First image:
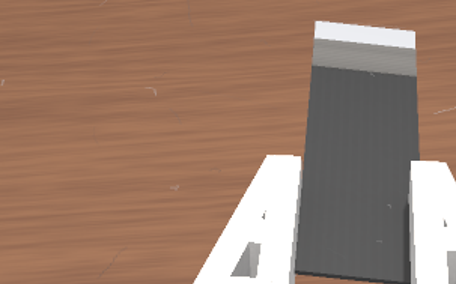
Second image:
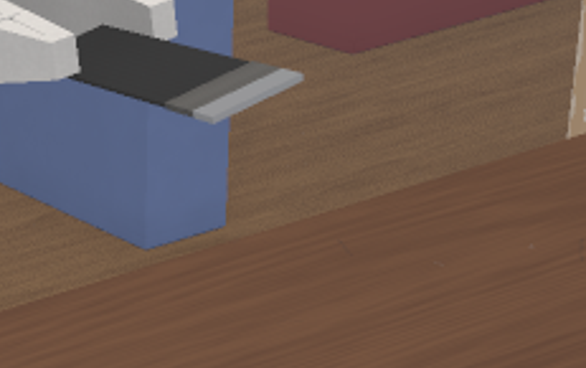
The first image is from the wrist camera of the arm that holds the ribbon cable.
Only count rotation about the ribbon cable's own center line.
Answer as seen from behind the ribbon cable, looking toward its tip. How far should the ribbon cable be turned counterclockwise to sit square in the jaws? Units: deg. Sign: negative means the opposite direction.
+5.2
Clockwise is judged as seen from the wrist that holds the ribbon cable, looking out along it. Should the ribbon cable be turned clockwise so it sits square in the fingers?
No
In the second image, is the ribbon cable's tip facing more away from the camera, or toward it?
Toward
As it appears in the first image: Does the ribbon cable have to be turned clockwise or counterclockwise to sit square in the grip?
Counterclockwise
